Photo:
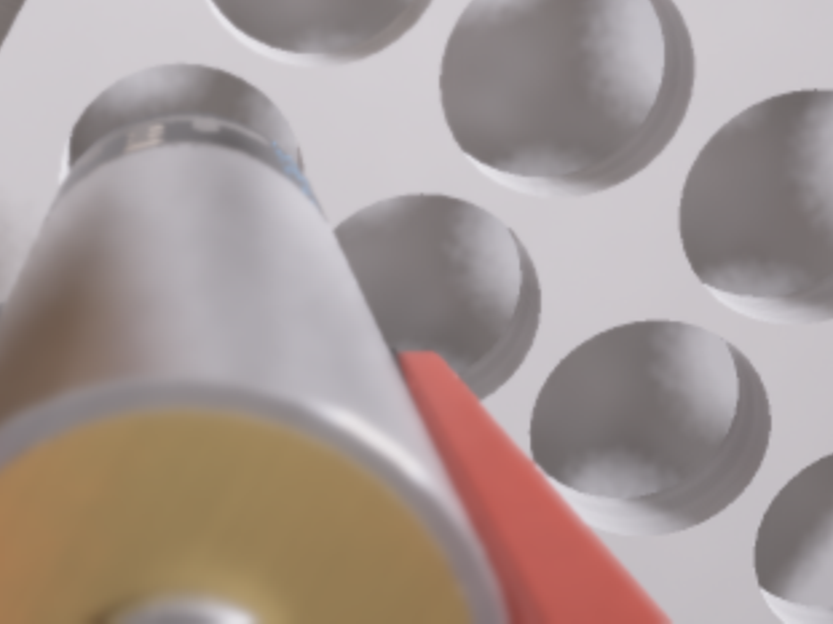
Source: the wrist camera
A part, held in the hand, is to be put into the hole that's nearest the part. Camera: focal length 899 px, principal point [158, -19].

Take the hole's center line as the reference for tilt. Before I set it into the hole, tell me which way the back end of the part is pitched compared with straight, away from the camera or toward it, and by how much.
Toward the camera by 5°
